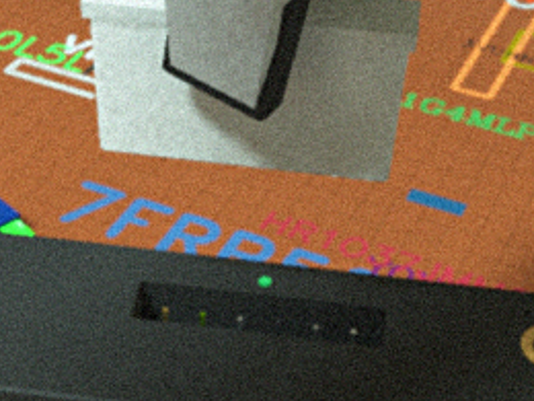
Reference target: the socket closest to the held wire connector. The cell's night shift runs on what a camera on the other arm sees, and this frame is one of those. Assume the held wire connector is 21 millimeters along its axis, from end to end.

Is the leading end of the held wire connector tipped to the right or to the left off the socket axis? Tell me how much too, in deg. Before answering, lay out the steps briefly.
Leading end at (247, 149)
10 mm back along its center line: (249, 81)
If it were straight, that would be at (249, 81)
The difference has a component of 0.0 px to the left
At about 7.75 px/mm, that's 0.0 / 7.75 = 0.0 mm
Its rear end leans asin(0.0 / 10) = 0° that way
Final answer: 0 degrees

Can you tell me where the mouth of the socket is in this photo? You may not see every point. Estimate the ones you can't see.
(259, 313)

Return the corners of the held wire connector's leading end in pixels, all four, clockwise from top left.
(113, 116), (391, 148), (388, 184), (99, 150)

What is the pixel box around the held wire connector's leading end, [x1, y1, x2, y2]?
[99, 116, 391, 184]

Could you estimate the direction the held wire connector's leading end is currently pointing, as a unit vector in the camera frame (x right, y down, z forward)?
[-0.03, 0.64, 0.77]

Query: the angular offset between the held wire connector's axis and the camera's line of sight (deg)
57

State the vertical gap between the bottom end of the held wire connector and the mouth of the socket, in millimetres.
28.9

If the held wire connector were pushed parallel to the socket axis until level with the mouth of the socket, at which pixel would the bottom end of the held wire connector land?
(240, 310)

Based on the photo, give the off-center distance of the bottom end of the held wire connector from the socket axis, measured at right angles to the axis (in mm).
3.0
